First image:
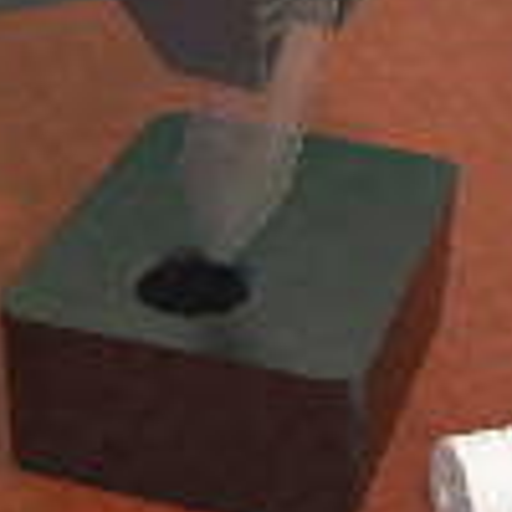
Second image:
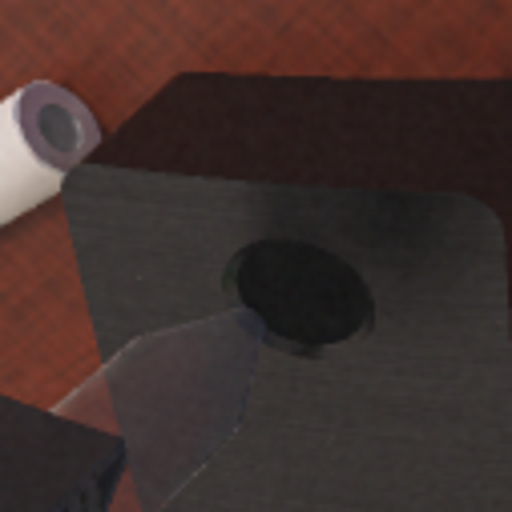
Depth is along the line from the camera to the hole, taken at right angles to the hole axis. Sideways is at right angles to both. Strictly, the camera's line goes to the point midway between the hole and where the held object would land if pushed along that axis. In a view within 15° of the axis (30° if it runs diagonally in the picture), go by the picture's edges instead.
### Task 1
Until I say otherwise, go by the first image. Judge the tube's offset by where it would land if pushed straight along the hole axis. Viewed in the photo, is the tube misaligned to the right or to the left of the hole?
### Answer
Right
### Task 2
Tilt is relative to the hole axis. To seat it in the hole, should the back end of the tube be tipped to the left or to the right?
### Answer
left
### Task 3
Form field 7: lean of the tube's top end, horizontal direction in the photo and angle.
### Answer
Right, 10.1°
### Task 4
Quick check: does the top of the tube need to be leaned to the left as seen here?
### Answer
Yes.
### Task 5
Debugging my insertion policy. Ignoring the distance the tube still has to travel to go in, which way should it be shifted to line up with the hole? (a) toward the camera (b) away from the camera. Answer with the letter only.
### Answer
b
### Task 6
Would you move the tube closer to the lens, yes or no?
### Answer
No
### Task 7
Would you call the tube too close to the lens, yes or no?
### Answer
Yes
